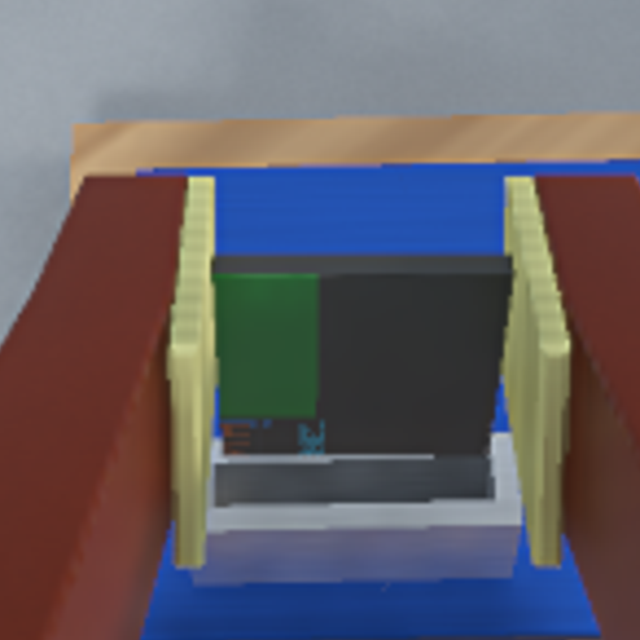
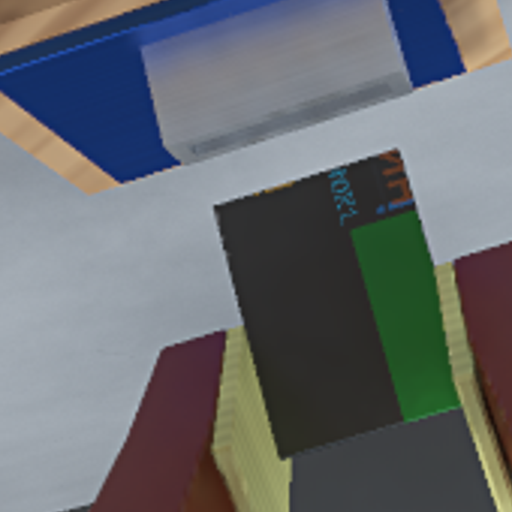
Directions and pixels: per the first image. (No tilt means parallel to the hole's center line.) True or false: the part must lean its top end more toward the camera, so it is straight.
True

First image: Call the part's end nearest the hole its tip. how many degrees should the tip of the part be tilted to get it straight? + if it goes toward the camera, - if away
-3°

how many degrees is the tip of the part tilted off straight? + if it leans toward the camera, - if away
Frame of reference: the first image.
+3°
